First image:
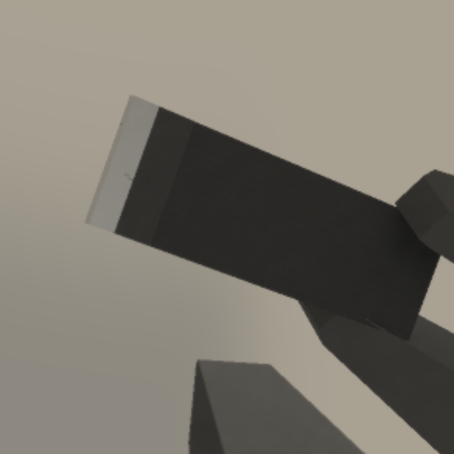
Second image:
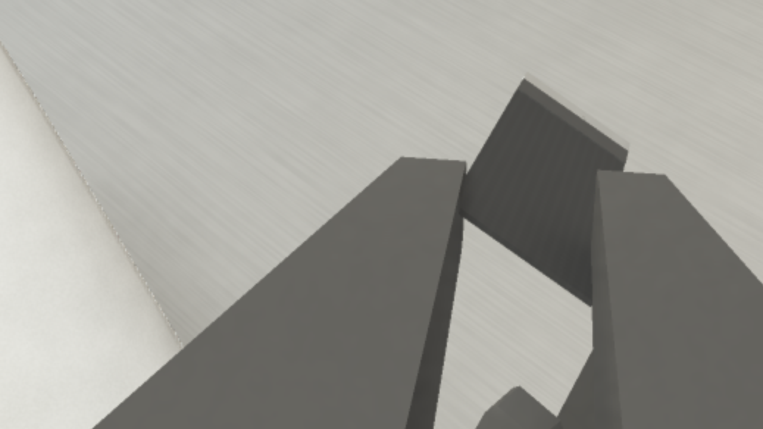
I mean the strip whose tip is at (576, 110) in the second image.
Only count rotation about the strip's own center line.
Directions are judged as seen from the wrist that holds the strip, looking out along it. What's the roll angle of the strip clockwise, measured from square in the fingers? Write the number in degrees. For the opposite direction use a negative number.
31
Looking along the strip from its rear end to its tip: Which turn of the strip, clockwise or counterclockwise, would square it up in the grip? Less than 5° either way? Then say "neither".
counterclockwise
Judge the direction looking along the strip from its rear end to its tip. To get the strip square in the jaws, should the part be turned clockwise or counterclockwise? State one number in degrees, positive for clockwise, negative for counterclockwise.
-31
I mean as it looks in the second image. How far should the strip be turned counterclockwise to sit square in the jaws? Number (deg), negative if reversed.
31
